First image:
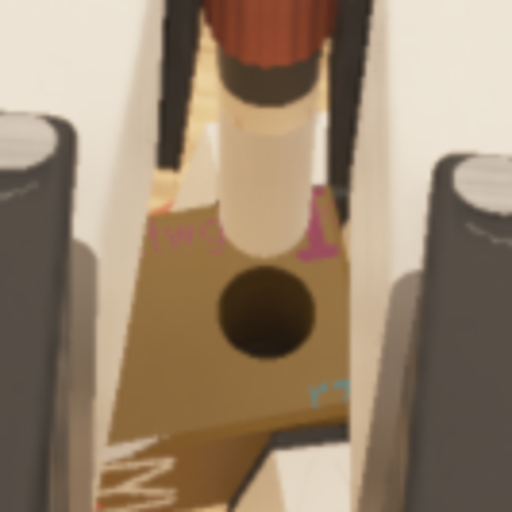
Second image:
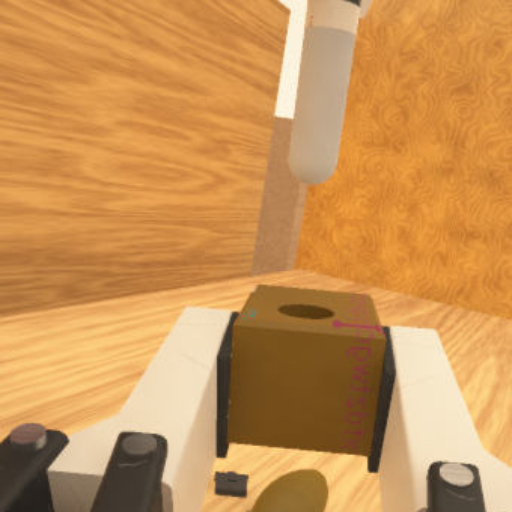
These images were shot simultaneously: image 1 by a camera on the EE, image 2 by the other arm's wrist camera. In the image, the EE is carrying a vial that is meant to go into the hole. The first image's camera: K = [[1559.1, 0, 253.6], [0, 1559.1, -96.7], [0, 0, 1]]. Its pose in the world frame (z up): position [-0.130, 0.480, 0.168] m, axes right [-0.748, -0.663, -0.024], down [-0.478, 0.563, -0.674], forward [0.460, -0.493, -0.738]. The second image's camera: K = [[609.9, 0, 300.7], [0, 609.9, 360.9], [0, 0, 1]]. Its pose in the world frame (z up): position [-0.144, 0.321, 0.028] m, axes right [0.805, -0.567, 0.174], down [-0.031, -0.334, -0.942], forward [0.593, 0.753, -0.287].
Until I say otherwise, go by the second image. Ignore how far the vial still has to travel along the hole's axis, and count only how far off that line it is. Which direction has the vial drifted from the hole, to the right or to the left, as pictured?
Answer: It has drifted to the left.
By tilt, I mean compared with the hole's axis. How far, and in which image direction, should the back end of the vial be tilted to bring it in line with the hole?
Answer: 3° to the left
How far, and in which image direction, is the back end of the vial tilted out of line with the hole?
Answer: 3° to the right
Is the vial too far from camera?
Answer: Yes
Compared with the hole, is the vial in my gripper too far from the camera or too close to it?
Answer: It's too far from the camera.
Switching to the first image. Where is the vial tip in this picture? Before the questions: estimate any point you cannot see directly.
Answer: [263, 232]
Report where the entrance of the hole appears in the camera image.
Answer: [266, 311]
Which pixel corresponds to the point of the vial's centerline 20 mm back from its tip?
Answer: [266, 127]
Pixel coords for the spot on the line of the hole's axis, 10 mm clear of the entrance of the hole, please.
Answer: [269, 275]
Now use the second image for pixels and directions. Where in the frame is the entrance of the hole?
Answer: [306, 311]
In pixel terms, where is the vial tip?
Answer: [309, 184]
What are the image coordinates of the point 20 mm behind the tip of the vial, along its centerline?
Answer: [324, 70]
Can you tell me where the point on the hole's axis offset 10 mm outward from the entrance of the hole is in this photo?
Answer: [310, 261]
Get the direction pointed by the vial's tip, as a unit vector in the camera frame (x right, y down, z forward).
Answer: [-0.13, 0.94, 0.31]
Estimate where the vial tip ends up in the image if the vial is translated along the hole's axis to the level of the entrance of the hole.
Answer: [298, 308]
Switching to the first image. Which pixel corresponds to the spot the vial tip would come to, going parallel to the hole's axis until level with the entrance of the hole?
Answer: [257, 326]
